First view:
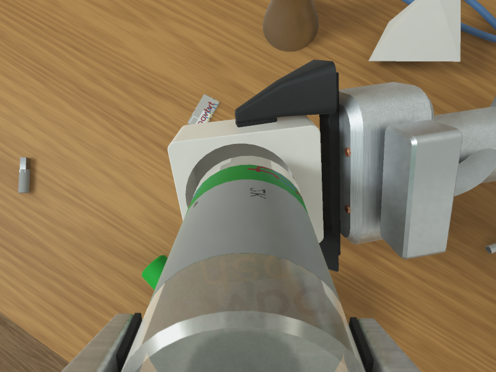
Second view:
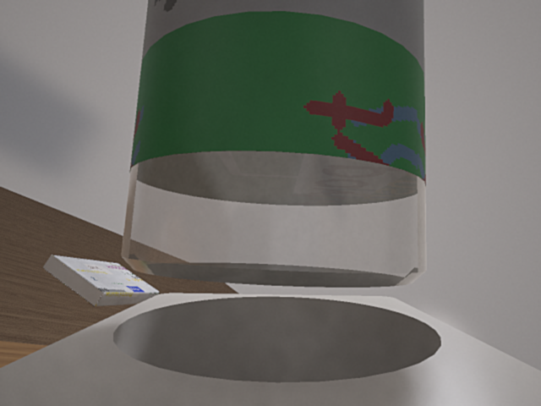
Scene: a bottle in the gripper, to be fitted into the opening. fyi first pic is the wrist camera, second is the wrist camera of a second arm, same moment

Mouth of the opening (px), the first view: (241, 197)
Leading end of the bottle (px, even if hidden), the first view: (247, 206)
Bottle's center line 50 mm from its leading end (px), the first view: (246, 262)
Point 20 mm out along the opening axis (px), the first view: (241, 214)
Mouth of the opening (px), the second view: (277, 321)
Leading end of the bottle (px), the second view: (273, 271)
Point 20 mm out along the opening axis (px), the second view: (278, 221)
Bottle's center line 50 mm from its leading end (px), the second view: (284, 33)
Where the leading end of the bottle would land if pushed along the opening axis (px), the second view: (272, 325)
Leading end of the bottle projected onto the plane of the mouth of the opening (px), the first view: (247, 198)
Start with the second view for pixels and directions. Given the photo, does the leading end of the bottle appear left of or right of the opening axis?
Left
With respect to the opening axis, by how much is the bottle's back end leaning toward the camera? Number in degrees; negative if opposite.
-1
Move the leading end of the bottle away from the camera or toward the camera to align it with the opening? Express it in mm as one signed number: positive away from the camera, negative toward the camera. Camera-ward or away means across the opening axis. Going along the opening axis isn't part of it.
3.2
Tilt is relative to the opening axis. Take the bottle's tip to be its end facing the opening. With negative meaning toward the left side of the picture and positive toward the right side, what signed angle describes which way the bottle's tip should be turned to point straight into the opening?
+2°
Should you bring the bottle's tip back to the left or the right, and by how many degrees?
The right, 2°
